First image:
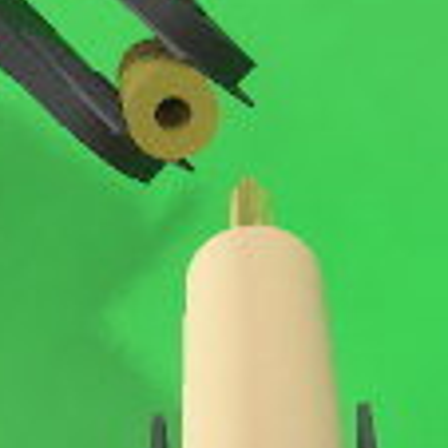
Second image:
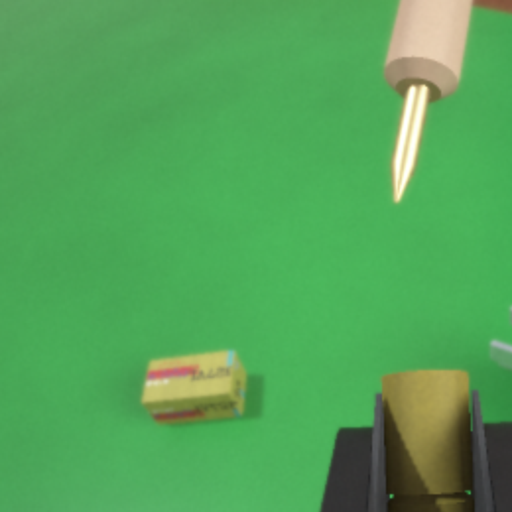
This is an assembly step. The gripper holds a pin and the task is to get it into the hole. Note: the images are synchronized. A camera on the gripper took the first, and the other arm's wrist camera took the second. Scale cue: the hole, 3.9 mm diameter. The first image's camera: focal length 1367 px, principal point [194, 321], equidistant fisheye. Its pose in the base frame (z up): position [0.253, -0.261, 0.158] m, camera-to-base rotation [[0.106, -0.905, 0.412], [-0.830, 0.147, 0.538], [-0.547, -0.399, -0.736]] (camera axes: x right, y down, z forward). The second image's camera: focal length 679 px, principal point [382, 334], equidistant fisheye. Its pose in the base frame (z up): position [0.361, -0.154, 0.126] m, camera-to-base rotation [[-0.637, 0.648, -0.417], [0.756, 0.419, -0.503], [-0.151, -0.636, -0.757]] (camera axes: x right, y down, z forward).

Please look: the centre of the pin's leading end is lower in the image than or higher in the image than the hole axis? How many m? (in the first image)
0.0010 m lower
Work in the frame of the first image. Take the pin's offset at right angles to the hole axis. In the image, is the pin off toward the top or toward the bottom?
Bottom
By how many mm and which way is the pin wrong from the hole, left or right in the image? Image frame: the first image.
4.8 mm right
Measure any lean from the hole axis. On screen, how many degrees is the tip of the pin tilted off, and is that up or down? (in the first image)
12°, up
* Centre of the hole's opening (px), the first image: [173, 114]
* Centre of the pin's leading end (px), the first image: [248, 175]
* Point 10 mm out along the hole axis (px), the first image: [181, 135]
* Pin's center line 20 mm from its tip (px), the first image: [254, 291]
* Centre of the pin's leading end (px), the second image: [396, 202]
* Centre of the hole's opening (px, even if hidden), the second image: [424, 375]
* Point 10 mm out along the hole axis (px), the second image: [420, 288]
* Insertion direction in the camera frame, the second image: [0.04, 0.98, -0.18]
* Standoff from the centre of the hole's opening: 0.0222 m
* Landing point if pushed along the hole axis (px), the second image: [404, 380]
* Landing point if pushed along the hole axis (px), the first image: [219, 123]
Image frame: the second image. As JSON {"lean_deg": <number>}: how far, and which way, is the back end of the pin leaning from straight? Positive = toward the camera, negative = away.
{"lean_deg": -3}
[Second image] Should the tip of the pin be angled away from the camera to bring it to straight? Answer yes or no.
yes
